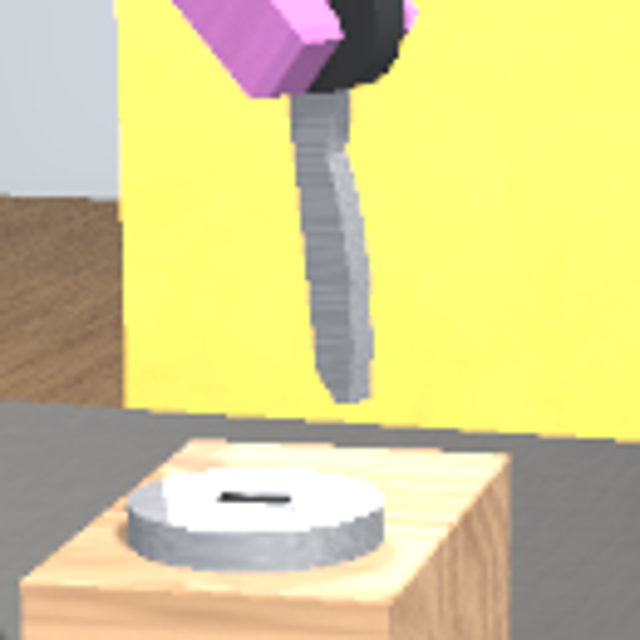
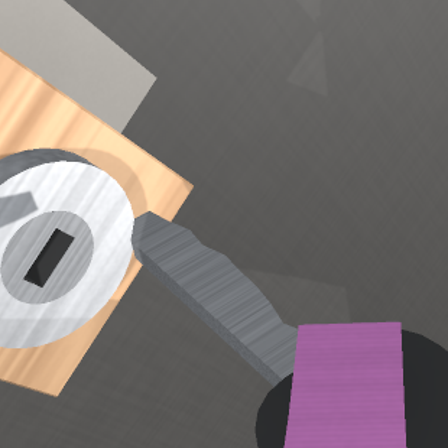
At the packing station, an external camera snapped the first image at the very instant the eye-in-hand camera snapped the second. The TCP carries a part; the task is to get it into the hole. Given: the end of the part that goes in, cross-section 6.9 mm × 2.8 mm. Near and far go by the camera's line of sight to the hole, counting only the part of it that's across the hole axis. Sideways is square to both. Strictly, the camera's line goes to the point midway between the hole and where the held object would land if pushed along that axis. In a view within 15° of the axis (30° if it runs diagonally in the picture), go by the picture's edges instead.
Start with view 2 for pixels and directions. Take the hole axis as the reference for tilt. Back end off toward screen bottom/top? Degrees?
Toward screen bottom, 6°
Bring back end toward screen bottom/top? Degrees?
Toward screen top, 6°
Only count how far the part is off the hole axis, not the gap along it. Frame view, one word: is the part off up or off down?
up
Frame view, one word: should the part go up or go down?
down
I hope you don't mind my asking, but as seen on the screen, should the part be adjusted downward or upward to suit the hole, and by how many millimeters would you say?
Downward, 10.2 mm
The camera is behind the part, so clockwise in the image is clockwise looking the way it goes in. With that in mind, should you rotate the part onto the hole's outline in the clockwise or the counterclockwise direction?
Rotate it in the counterclockwise direction.
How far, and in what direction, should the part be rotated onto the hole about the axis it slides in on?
34 degrees counterclockwise
